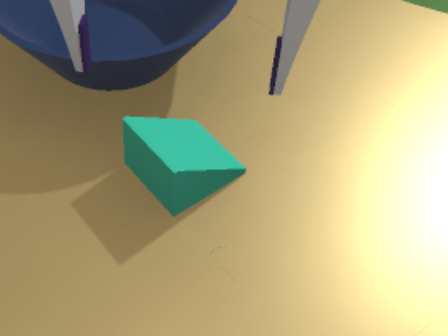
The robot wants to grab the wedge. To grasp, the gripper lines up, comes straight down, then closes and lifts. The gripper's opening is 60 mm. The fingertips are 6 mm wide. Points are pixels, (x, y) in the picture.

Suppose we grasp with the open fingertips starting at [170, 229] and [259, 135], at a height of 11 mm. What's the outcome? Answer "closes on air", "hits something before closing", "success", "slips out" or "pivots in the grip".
slips out
